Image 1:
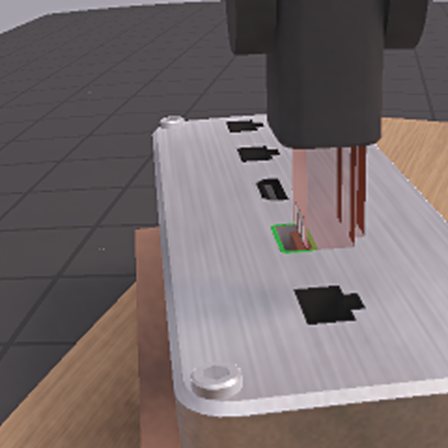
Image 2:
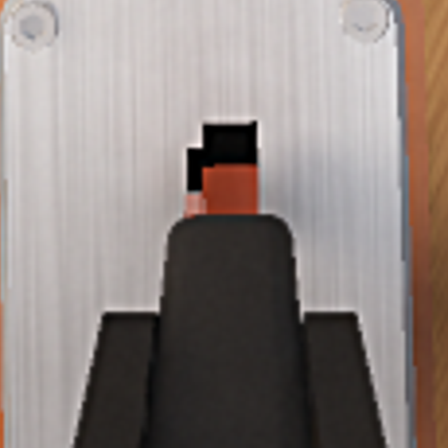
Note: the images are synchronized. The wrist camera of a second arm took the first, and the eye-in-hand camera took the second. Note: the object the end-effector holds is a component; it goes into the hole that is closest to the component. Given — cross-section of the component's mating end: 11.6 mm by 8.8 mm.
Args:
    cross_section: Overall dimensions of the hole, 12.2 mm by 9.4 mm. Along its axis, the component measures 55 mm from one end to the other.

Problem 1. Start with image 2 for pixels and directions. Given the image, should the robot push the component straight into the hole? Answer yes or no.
Yes. It's lined up and straight, so slide it straight in.
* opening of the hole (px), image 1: [323, 304]
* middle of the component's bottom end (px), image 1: [322, 234]
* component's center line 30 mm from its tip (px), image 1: [322, 25]
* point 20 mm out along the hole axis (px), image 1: [322, 176]
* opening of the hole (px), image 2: [231, 169]
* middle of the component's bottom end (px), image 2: [231, 214]
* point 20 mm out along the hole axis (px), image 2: [231, 254]
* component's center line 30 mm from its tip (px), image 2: [230, 377]
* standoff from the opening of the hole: 1.1 cm
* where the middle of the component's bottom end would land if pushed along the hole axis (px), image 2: [231, 169]
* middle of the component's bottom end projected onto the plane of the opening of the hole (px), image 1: [323, 304]
